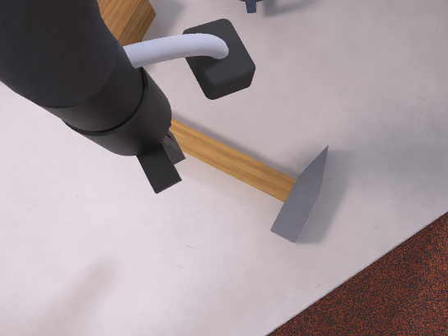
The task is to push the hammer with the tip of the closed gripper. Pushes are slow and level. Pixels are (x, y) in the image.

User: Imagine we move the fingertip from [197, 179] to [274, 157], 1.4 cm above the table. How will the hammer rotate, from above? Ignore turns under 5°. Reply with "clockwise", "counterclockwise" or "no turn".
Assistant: clockwise
